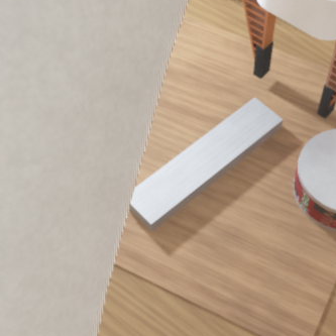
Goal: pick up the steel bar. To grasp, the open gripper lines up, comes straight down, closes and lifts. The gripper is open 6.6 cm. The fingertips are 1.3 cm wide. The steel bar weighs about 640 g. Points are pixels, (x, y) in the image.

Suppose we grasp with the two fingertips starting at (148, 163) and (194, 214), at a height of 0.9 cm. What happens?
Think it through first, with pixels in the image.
Way in: clear.
The fingers overlap it by 0.4 cm from their tips.
Width at the pads: 3.7 cm
Once gripped, the pads press on it about 5° from head-on.
Weight: about 640 g
Center of mass: (206, 160), 4.4 cm horizontally from the middle of where it's gripped
That's more twist than the pads can resist.
Answer: It swings in the fingers, since they grip too far from its center of mass.
